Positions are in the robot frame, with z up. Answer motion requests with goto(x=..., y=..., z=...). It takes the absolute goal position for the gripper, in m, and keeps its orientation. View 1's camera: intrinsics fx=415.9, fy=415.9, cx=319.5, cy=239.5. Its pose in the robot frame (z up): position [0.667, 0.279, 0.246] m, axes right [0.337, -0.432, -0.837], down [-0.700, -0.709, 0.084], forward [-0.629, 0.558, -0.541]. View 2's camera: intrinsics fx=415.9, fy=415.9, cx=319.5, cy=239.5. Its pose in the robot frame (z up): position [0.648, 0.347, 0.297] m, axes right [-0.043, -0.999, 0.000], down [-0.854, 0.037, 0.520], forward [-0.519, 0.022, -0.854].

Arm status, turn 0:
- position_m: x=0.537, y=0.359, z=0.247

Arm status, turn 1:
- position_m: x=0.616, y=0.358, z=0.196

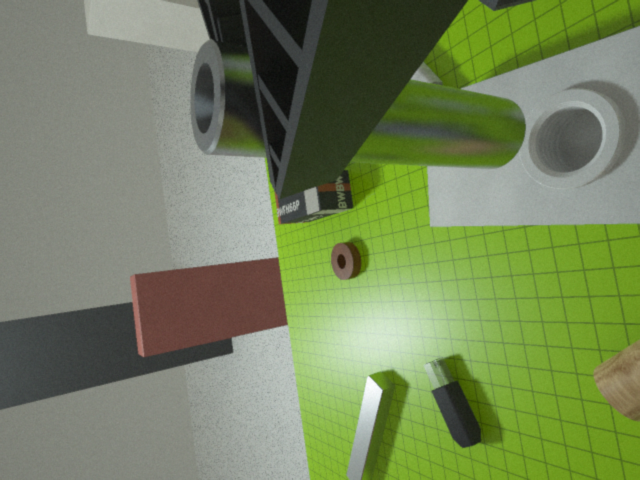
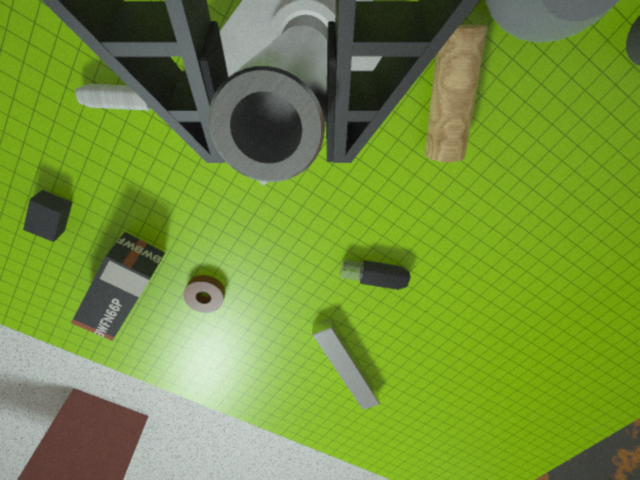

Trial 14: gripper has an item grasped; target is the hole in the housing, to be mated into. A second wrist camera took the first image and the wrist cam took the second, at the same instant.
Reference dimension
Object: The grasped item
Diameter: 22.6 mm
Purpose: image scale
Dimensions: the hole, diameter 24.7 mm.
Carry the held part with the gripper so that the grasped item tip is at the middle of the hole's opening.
goto(x=0.616, y=0.358, z=0.152)

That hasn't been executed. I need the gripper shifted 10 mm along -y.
goto(x=0.616, y=0.348, z=0.196)

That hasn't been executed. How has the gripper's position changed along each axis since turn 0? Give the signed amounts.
x=0.079, y=-0.001, z=-0.051
